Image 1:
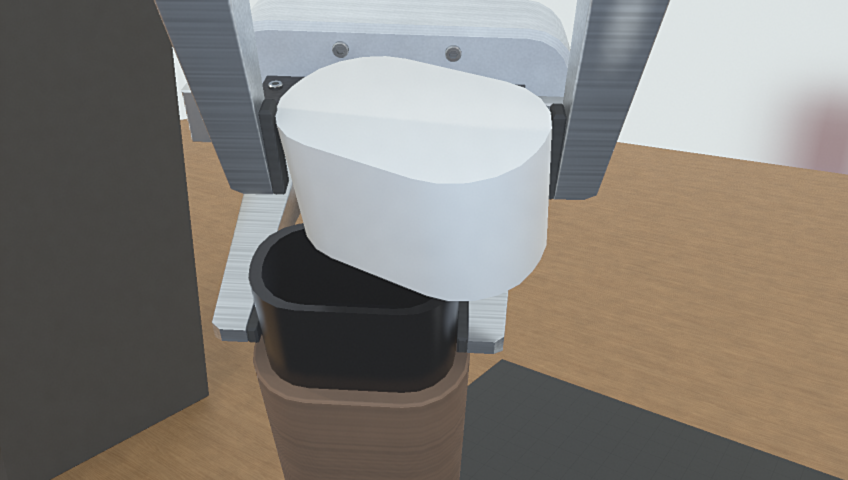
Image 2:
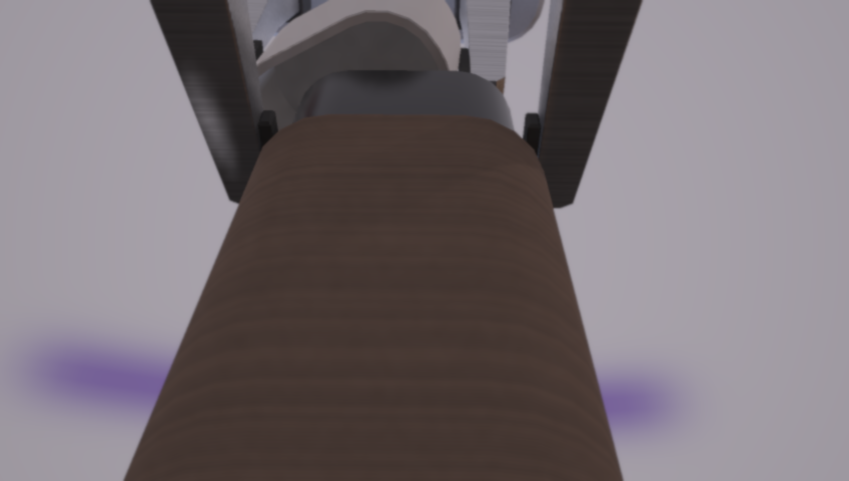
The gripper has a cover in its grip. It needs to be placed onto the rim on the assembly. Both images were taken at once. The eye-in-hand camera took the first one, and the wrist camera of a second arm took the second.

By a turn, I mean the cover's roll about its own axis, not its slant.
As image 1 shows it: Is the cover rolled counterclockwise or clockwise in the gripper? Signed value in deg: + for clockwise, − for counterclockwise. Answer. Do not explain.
30

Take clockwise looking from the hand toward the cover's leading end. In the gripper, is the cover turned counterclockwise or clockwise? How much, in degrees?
30° clockwise

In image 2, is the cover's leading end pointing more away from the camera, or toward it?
Toward

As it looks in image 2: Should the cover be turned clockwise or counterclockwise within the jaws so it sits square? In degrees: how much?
30° clockwise

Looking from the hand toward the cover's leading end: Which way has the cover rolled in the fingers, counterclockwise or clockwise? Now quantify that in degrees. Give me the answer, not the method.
30° clockwise
